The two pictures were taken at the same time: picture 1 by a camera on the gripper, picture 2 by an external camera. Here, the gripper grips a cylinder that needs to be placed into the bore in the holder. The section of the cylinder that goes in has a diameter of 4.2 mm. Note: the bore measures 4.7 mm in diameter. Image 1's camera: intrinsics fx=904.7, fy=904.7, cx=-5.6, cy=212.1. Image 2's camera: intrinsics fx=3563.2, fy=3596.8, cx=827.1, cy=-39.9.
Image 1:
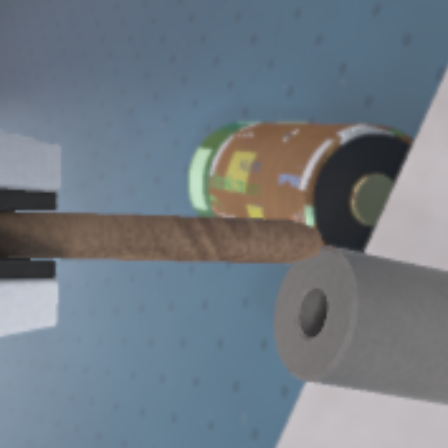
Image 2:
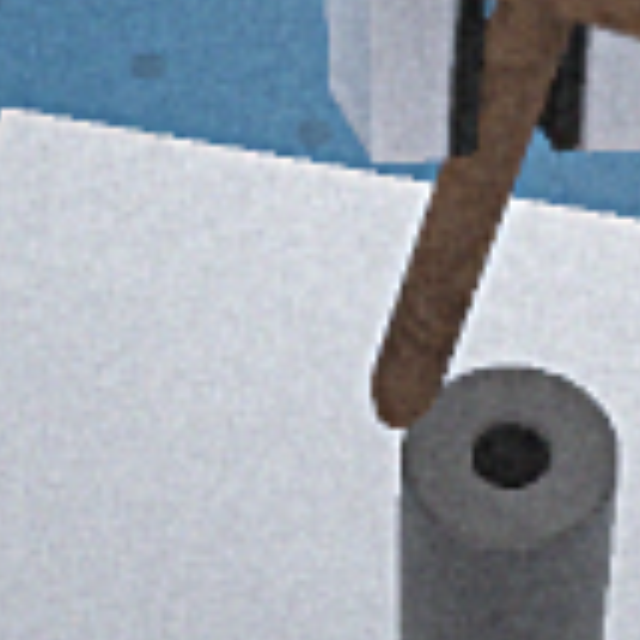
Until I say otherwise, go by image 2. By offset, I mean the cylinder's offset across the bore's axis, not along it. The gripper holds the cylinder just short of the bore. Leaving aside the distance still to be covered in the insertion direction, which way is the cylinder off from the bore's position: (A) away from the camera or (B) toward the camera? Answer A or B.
A
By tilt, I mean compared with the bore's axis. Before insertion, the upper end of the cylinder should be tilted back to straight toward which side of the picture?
Left
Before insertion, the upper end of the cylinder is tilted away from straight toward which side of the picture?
Right
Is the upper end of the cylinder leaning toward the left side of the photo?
No
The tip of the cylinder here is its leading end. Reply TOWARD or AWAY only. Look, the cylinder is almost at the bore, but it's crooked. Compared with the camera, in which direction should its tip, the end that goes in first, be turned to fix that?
TOWARD
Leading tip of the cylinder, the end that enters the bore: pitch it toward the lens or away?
Toward the lens
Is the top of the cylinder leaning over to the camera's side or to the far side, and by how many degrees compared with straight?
To the camera's side, 3 degrees.
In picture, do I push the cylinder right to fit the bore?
Yes
